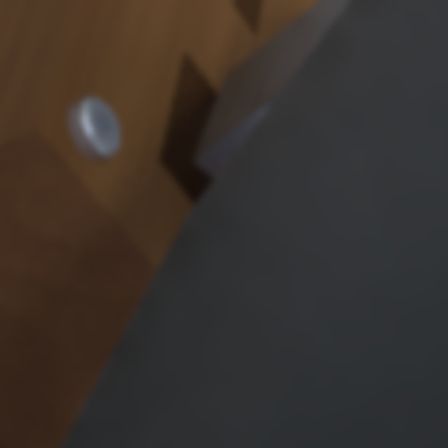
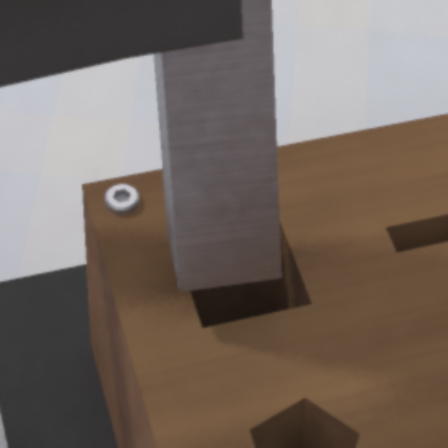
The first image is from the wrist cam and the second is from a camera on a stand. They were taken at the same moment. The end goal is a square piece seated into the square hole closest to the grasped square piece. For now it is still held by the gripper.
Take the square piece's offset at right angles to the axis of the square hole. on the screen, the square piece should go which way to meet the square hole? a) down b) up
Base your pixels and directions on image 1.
b
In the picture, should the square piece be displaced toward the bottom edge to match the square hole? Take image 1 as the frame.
No
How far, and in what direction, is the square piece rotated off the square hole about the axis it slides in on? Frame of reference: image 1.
7 degrees clockwise
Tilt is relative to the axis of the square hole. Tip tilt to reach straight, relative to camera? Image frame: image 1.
9° toward the camera.
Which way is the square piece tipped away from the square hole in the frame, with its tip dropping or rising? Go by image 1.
dropping
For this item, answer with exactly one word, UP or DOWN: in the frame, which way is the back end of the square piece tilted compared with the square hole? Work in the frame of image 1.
UP
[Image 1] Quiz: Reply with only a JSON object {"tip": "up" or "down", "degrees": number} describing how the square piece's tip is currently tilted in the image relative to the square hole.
{"tip": "down", "degrees": 13}
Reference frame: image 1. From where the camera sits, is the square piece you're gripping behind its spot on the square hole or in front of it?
In front
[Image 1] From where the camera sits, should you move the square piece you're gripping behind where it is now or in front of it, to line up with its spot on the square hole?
Behind
